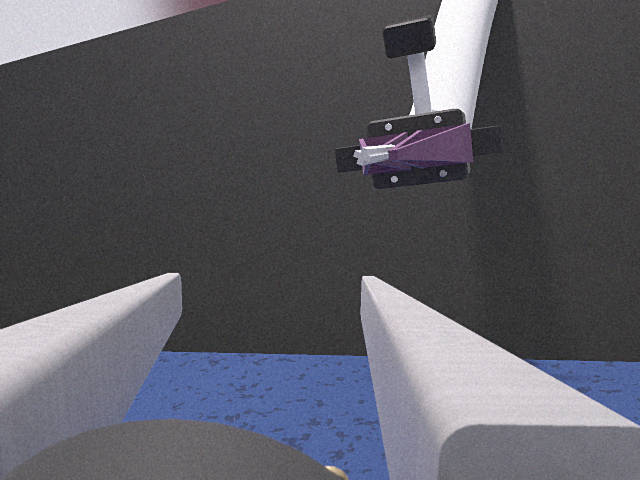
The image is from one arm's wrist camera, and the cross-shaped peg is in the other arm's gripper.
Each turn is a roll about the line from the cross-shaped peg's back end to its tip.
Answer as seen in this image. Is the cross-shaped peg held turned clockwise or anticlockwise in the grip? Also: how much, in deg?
27° clockwise

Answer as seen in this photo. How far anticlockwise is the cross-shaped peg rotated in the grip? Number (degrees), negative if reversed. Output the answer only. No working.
-27

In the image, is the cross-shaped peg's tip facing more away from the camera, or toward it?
toward

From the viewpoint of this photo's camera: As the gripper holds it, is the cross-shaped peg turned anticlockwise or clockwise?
clockwise
